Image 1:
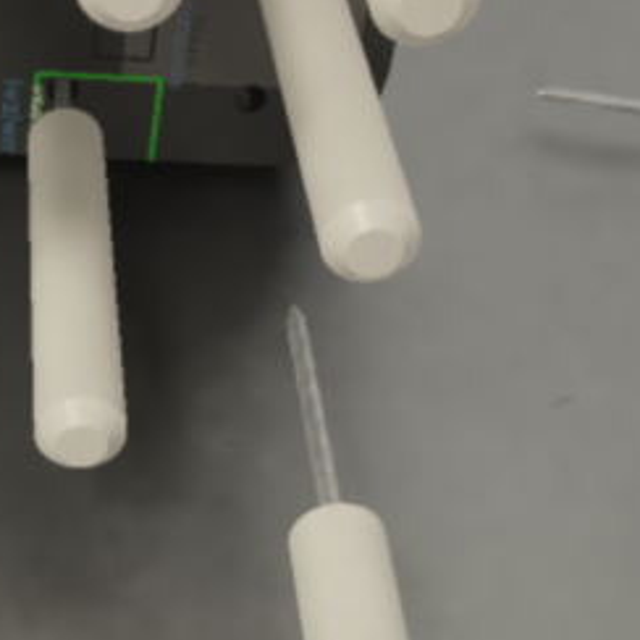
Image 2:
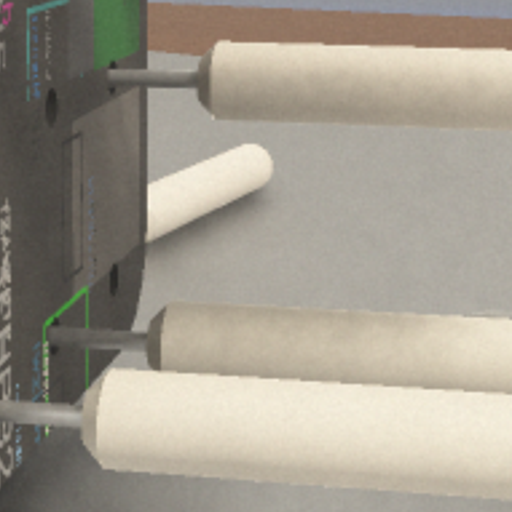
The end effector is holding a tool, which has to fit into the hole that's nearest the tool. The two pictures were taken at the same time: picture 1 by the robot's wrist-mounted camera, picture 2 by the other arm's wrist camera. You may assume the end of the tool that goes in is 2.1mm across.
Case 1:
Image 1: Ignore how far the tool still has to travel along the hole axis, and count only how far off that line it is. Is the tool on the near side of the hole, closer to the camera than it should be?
No
